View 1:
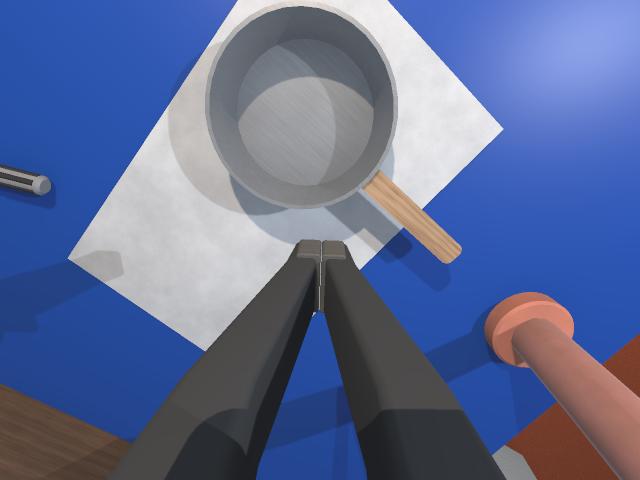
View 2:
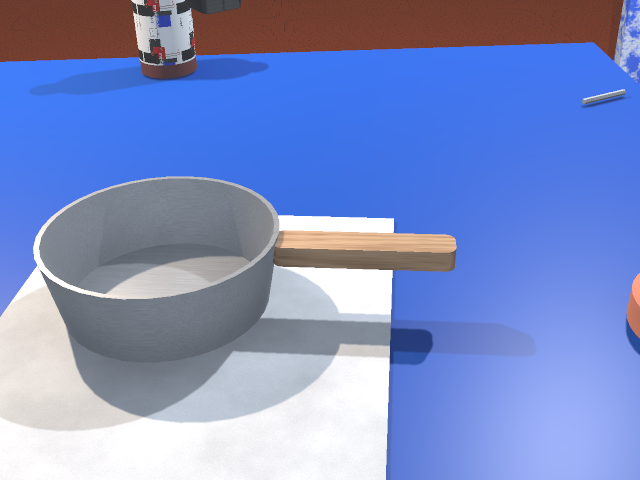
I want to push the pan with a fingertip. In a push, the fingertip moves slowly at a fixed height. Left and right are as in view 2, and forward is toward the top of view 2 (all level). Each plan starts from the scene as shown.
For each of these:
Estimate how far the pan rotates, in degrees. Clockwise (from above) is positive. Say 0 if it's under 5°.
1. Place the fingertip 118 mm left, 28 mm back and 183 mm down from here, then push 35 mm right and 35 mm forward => 0
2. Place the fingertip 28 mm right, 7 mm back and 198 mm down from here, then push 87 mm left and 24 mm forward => 36
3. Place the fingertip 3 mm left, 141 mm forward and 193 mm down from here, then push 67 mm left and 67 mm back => -32
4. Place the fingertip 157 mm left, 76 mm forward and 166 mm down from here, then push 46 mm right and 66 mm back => -27
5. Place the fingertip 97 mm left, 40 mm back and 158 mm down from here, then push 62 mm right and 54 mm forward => -17
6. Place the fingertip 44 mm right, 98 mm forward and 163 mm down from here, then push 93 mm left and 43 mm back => -14
